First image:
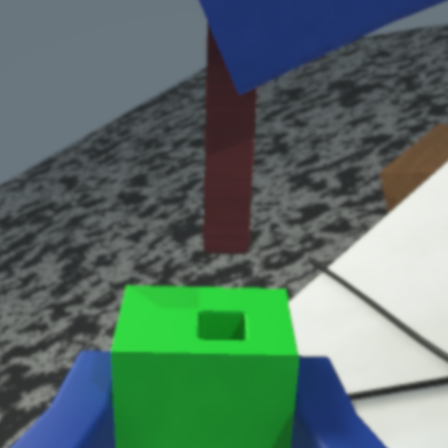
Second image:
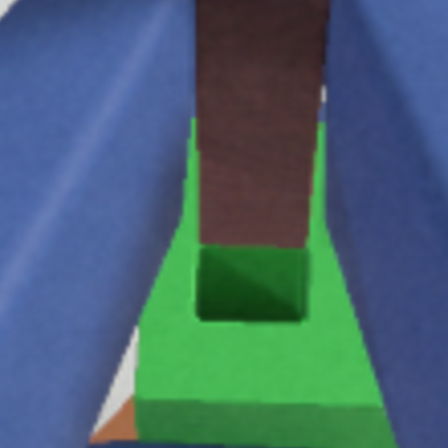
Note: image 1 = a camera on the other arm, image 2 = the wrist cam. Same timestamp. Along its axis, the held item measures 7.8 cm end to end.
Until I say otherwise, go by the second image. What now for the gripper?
It's lined up and straight, so push it straight in.
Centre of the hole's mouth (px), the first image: (222,324)
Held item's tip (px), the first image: (225,244)
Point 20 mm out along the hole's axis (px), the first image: (226,216)
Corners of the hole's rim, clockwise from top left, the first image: (199,310), (244,311), (247,339), (198,338)
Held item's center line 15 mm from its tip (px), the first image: (228,154)
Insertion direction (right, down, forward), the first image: [-0.02, 0.84, 0.54]
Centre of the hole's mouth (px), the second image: (251,282)
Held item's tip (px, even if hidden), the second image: (253,213)
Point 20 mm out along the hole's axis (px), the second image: (255,189)
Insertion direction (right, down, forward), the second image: [-0.05, 0.57, 0.82]
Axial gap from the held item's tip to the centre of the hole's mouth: 1.51 cm
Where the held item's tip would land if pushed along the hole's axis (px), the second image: (251,282)
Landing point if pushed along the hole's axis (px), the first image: (222,324)
